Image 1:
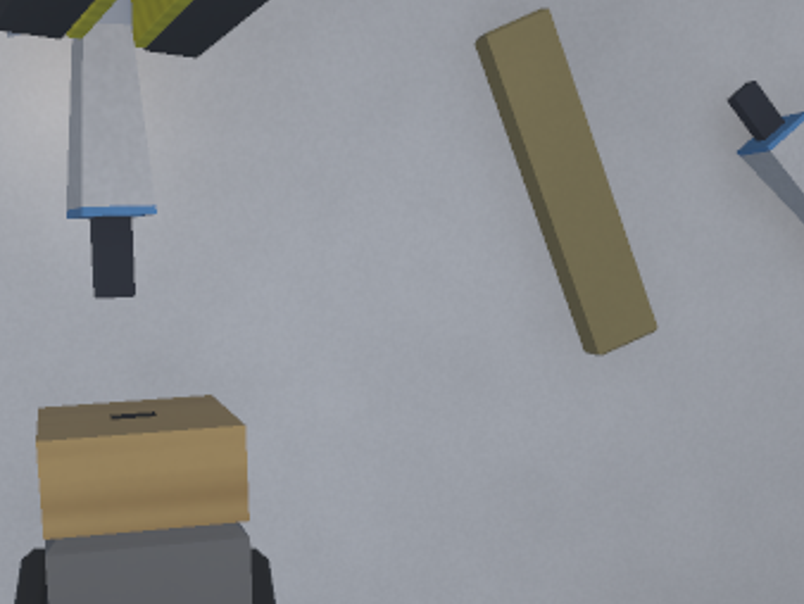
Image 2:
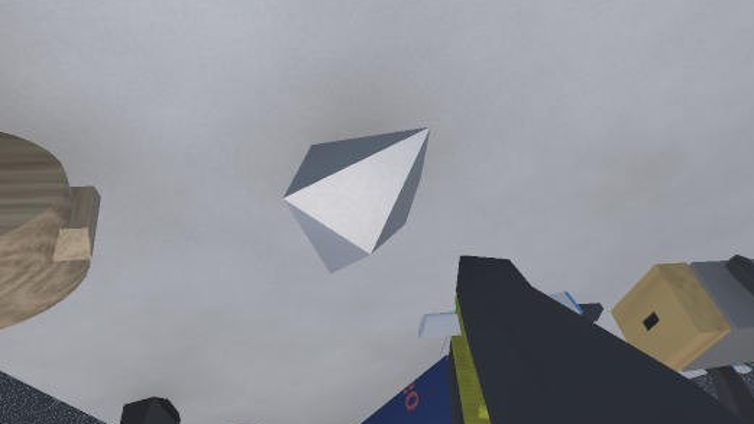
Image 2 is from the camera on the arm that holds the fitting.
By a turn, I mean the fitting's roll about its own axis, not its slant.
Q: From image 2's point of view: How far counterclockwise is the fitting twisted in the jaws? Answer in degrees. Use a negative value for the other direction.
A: -21

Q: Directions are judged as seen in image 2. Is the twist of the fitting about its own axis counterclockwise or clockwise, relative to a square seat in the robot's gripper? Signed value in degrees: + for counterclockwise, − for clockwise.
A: -21

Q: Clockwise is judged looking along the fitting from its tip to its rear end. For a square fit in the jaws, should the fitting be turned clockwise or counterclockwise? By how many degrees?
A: clockwise, 21°
